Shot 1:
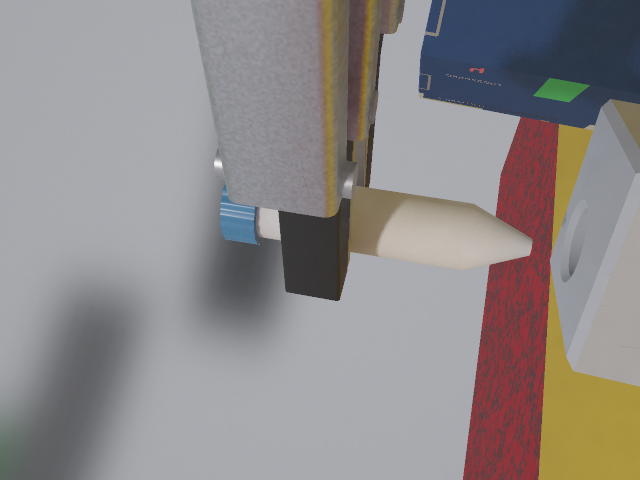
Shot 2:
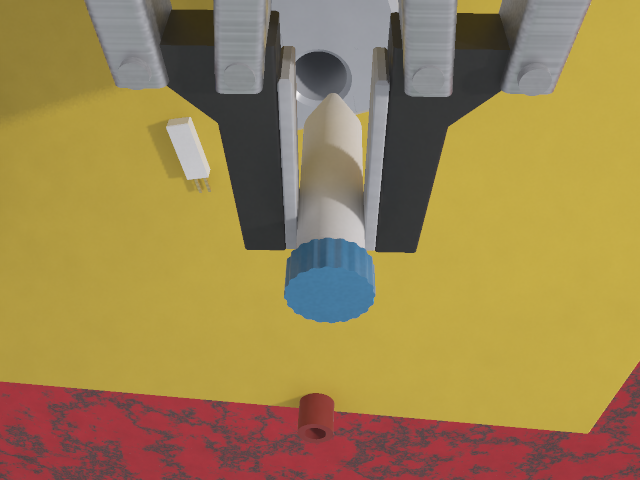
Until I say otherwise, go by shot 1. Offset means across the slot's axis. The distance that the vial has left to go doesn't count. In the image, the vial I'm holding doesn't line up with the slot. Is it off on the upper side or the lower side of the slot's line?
lower
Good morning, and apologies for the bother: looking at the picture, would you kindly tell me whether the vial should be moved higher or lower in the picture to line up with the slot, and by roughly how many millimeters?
Higher, by 3 mm
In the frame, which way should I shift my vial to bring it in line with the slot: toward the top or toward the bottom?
top
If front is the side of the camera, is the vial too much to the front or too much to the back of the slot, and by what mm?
Too much to the front, 2 mm.
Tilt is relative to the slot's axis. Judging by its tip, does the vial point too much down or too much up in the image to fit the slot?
up
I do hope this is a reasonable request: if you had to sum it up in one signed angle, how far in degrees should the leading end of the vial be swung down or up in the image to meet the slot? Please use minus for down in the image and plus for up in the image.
-3°
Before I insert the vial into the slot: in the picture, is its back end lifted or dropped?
Dropped
